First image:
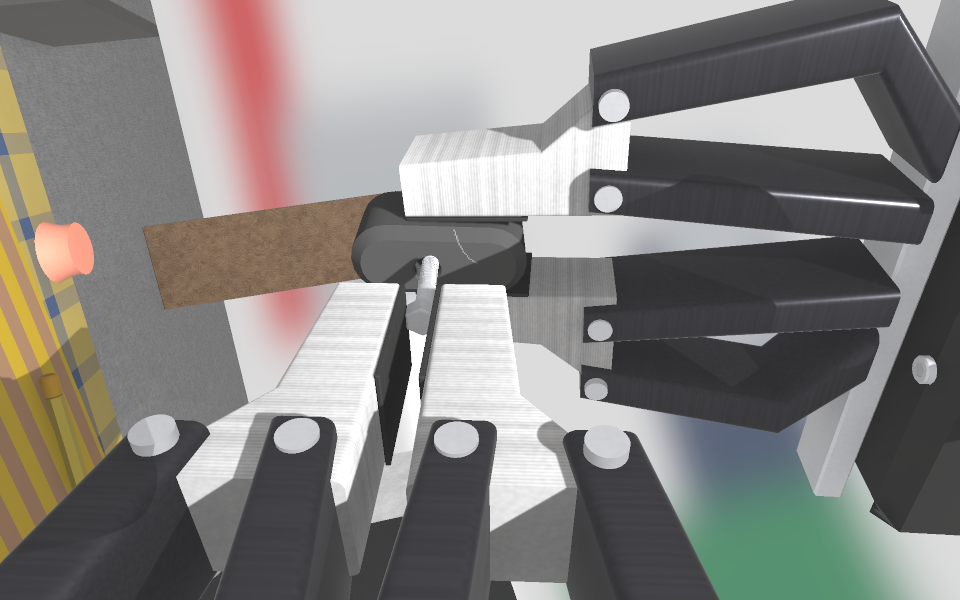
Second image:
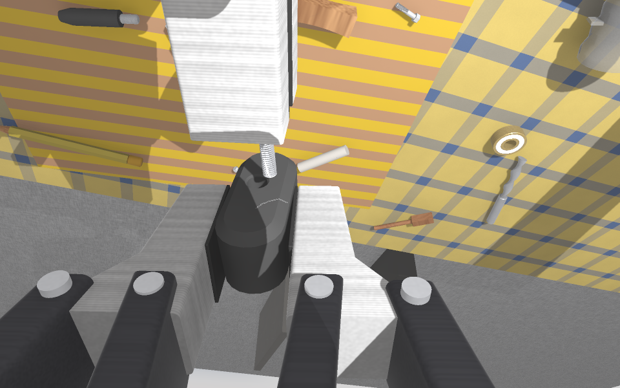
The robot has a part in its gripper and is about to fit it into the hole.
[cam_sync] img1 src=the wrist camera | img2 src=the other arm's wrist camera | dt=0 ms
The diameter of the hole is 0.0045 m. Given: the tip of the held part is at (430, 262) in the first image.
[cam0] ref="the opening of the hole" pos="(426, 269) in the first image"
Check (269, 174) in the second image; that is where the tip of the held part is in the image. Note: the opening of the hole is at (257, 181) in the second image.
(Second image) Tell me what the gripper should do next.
Move the part 3 mm left and 2 mm to the far side. Then slide it straight in.
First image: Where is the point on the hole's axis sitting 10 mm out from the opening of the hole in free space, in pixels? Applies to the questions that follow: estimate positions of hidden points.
(422, 301)
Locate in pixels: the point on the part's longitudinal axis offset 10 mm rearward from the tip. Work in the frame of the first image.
(425, 295)
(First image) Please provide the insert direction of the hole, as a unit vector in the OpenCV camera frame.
[0.00, -0.56, 0.83]
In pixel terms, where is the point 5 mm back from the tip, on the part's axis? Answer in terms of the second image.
(267, 154)
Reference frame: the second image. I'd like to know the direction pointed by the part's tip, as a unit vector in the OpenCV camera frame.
[0.04, 0.79, 0.61]
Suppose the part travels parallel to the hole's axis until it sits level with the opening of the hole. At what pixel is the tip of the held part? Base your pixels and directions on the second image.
(270, 184)
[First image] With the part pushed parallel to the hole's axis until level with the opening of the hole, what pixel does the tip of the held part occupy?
(431, 254)
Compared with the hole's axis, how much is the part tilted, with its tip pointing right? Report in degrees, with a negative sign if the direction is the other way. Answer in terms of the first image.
0.7
